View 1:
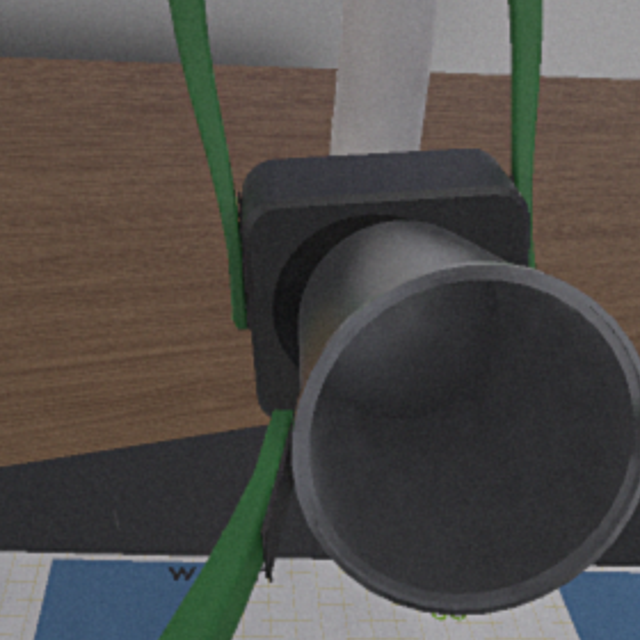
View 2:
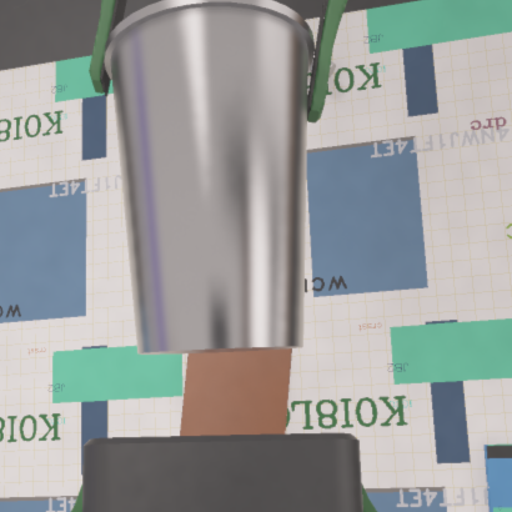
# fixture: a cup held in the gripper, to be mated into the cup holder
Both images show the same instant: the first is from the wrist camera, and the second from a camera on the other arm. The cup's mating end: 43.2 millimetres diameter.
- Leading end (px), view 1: [402, 323]
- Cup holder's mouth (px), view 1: [372, 307]
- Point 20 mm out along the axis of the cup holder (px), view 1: [382, 346]
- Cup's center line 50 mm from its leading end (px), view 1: [446, 394]
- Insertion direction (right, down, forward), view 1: [-0.16, -0.42, 0.89]
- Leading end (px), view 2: [220, 350]
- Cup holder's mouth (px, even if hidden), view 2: [236, 442]
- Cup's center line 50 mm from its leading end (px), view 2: [212, 156]
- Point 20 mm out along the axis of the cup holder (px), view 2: [234, 369]
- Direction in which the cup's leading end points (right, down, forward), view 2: [0.04, 1.00, 0.06]
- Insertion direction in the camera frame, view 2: [0.02, 0.99, -0.14]
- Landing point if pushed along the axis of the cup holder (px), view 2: [222, 440]
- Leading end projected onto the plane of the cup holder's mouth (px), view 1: [388, 279]
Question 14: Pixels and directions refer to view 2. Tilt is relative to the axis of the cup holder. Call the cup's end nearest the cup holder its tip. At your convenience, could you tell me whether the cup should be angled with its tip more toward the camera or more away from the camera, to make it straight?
Toward
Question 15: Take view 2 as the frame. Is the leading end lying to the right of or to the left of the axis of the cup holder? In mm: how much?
Left, 3.8 mm
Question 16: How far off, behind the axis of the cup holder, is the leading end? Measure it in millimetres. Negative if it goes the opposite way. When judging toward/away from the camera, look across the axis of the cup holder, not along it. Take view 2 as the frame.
-6.9
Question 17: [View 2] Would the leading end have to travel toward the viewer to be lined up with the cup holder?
No
